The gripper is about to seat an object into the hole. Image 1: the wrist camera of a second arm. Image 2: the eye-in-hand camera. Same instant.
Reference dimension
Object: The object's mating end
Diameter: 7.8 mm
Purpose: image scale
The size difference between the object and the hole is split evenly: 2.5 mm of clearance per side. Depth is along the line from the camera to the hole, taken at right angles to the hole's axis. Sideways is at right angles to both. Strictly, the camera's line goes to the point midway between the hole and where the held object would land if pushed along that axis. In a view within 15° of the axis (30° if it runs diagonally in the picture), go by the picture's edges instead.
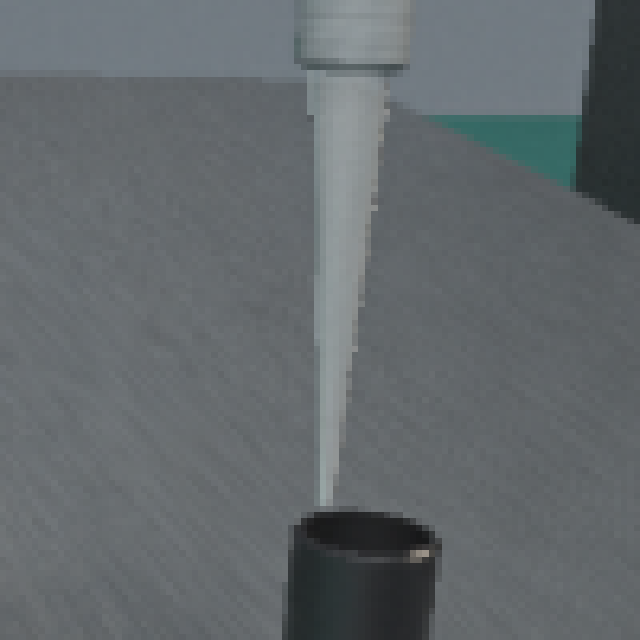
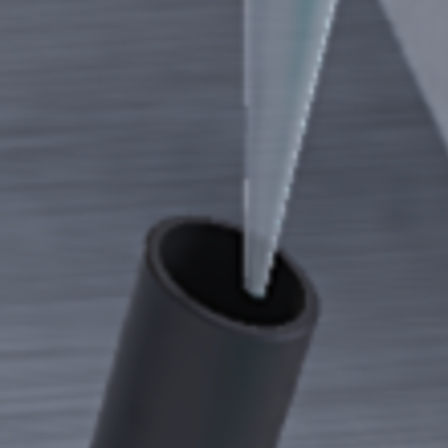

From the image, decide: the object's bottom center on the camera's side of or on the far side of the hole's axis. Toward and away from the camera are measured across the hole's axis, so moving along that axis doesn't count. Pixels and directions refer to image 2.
camera's side

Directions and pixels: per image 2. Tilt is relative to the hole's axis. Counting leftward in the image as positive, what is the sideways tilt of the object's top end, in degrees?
6°

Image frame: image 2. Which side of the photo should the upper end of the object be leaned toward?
The right.

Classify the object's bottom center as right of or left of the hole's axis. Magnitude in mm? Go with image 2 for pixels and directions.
2.1 mm right

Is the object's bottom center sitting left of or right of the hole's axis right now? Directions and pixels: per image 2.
right
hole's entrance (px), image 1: [366, 532]
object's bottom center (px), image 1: [325, 504]
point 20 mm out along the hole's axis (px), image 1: [385, 342]
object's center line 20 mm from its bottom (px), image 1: [337, 307]
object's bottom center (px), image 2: [254, 288]
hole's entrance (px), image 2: [231, 272]
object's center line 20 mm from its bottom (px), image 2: [273, 128]
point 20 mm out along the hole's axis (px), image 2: [277, 116]
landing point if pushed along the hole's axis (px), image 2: [247, 310]
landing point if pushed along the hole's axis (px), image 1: [322, 530]

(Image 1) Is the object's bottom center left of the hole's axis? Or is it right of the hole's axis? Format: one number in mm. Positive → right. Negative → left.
-4.5
